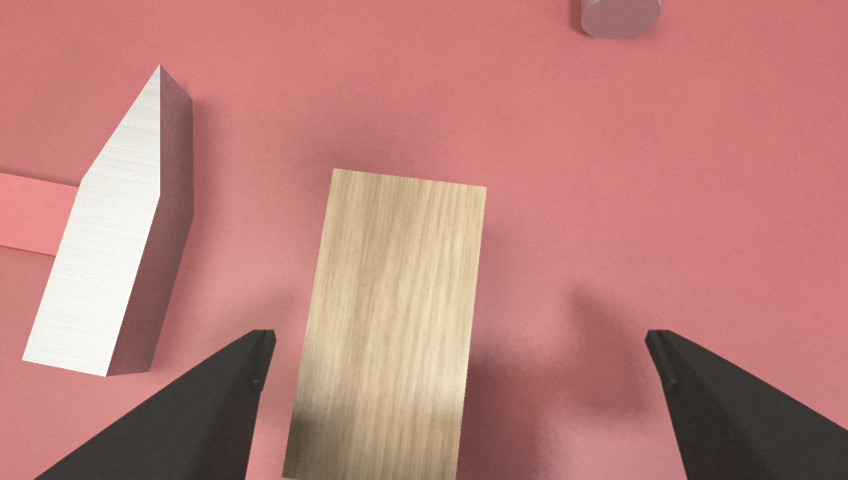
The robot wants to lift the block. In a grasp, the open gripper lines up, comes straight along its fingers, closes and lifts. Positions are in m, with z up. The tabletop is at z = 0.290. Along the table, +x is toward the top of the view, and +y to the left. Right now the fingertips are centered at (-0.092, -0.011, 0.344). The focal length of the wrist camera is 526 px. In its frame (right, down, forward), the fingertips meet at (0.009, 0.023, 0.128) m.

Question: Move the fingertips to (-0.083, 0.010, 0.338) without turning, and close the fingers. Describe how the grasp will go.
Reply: The fingers miss it, and close on air.

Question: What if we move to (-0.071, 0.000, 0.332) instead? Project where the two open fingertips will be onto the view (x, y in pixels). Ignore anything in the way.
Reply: (249, 259) and (577, 259)

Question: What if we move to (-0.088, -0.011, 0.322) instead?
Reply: (297, 323) and (611, 323)

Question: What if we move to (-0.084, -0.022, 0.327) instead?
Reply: (332, 306) and (655, 306)
